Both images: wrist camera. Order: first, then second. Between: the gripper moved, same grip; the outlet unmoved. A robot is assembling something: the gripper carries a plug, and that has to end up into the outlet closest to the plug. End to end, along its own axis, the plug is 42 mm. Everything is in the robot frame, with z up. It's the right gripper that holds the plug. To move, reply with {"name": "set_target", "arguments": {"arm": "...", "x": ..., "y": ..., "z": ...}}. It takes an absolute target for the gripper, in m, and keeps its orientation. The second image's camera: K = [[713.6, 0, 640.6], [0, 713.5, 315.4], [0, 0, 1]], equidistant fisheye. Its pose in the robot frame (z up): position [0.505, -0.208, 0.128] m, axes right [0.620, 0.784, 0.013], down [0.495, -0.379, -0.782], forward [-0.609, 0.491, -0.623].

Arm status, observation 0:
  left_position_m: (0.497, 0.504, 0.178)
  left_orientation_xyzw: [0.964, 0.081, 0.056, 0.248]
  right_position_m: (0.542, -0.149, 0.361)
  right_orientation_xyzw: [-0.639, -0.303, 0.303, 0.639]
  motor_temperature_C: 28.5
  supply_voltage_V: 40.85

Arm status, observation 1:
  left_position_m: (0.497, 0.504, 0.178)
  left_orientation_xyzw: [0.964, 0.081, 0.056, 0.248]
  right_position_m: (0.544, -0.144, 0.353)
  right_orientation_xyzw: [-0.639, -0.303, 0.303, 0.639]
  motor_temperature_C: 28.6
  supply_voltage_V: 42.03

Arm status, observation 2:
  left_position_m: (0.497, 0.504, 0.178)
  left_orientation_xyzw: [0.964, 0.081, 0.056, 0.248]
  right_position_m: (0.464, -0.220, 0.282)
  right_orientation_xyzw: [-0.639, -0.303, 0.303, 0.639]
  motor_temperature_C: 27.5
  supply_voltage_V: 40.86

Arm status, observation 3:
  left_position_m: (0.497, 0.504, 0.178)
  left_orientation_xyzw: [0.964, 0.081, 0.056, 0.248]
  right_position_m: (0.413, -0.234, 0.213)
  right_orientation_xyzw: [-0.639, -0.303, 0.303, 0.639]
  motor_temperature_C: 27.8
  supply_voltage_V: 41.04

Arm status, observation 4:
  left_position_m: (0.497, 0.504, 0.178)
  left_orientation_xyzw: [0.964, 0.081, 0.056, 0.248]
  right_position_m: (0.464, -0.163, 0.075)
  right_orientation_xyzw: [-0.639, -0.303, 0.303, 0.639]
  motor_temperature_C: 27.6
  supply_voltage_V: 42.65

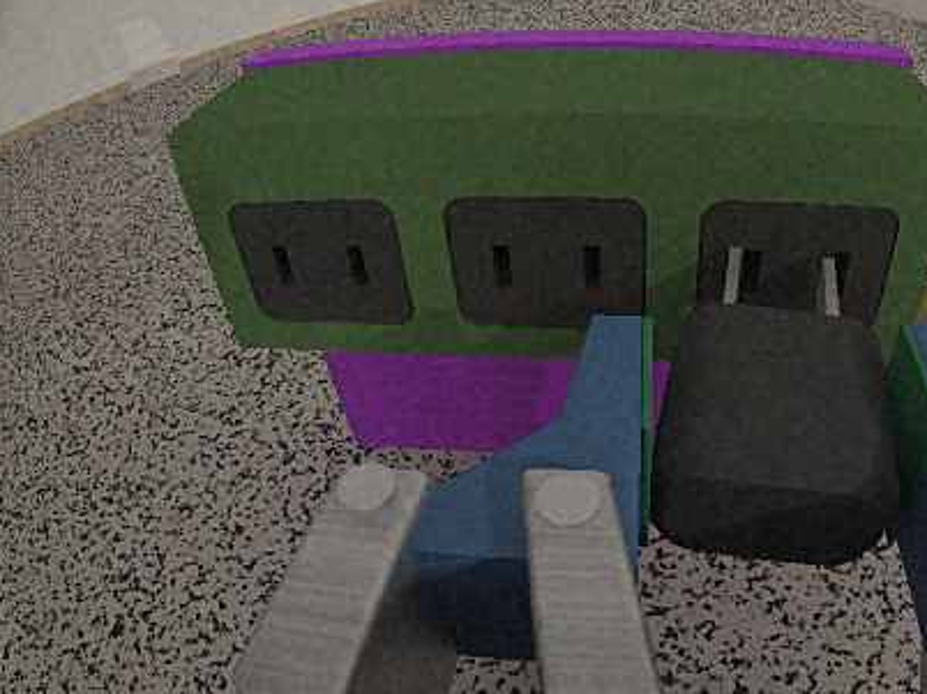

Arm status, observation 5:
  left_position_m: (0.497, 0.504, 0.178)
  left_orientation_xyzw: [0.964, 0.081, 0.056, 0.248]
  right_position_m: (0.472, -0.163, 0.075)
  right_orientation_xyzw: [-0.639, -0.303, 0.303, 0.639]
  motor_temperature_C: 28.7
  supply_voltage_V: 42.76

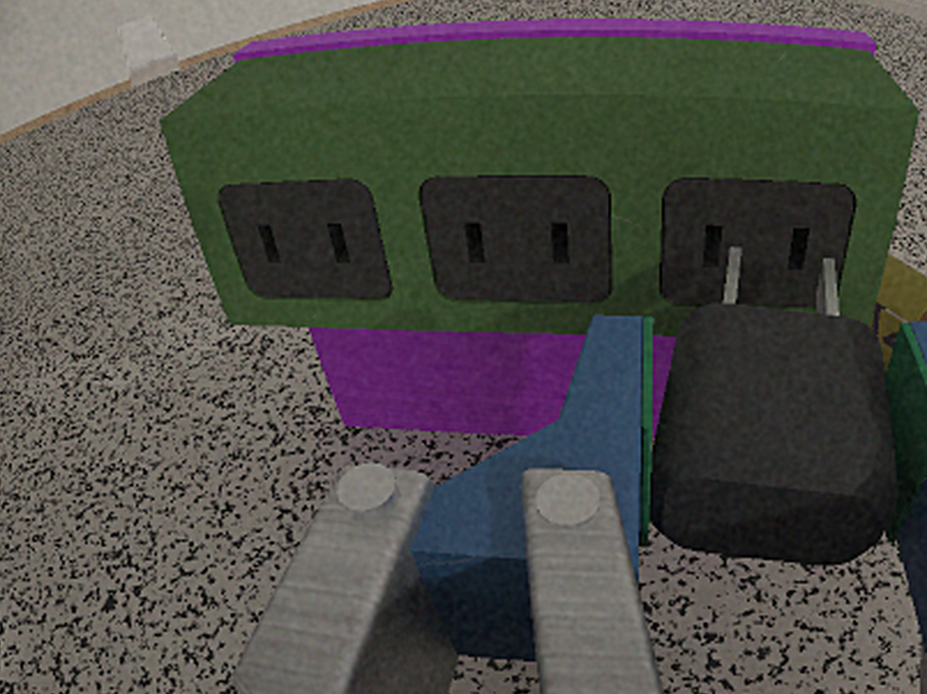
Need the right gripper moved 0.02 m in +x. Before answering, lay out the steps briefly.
Now at (0.472, -0.163, 0.075)
Move by (0.020, 0.000, 0.000)
x: 0.472 + 0.020 = 0.492
y: -0.163 + 0.000 = -0.163
z: 0.075 + 0.000 = 0.075
So: {"name": "set_target", "arguments": {"arm": "right", "x": 0.492, "y": -0.163, "z": 0.075}}

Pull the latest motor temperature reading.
28.7 C
